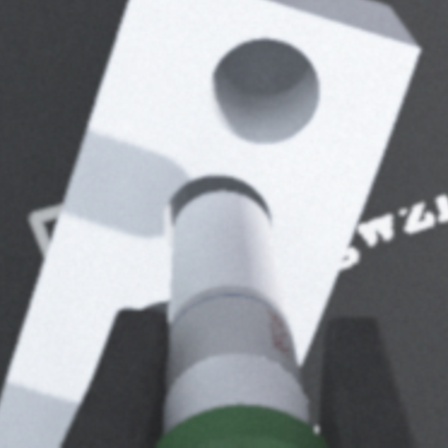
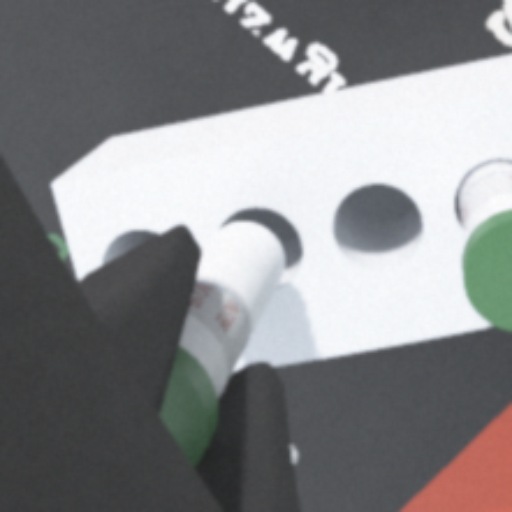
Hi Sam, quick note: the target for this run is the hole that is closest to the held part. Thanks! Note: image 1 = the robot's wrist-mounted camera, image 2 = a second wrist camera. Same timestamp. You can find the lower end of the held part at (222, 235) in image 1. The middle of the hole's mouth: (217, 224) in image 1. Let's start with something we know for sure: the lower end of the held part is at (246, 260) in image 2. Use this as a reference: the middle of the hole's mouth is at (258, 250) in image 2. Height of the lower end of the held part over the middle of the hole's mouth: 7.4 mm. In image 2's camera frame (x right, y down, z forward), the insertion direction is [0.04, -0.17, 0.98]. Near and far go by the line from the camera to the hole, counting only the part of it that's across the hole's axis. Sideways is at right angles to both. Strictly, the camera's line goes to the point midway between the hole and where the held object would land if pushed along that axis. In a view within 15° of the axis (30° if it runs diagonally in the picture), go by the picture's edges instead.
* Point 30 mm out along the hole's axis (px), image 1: (208, 299)
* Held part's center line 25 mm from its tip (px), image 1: (226, 300)
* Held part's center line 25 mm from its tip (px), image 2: (218, 299)
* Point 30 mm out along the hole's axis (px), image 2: (233, 304)
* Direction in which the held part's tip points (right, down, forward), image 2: [0.07, -0.11, 0.99]
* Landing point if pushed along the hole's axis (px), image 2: (251, 248)
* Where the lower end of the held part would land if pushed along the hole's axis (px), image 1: (223, 219)
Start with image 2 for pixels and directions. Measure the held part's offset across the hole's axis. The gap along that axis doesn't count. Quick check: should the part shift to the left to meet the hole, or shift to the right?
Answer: It should shift to the right.
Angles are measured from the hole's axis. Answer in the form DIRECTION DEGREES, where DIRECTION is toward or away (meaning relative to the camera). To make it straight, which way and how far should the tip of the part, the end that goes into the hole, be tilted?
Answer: toward 2
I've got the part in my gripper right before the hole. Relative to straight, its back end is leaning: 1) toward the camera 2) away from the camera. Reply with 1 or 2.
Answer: 1
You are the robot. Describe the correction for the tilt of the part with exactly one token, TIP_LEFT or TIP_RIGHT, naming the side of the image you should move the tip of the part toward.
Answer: TIP_LEFT
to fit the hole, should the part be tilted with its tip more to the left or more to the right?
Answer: left
